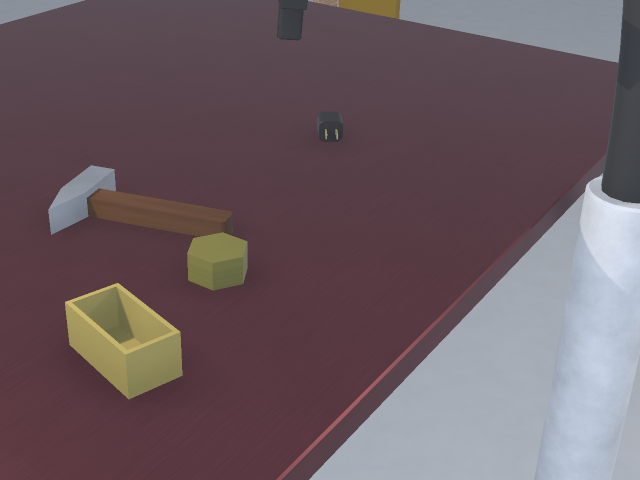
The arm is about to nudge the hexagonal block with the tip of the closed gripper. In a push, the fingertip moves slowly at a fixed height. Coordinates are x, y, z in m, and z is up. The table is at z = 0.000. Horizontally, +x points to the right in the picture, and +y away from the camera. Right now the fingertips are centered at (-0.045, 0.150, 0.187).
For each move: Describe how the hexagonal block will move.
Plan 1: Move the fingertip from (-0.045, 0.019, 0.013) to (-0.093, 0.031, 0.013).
It slides along with almost no turn.
